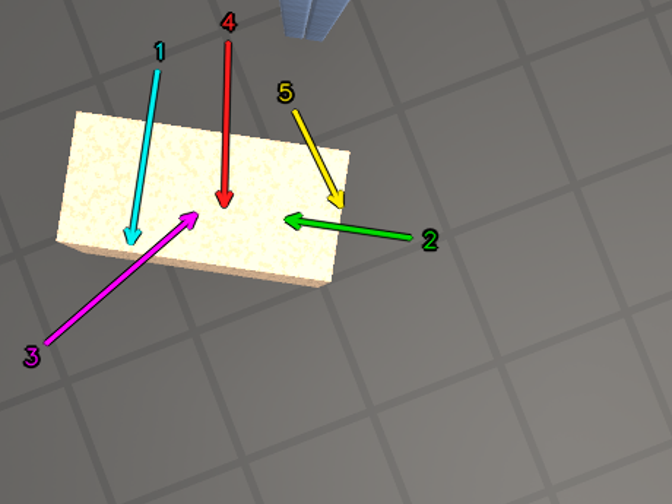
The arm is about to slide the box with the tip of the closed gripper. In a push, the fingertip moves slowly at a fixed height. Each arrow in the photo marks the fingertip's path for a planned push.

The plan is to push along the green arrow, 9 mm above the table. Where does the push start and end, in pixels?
From (409, 237) to (287, 219)

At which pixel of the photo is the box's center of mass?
(206, 206)

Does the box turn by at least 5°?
No.
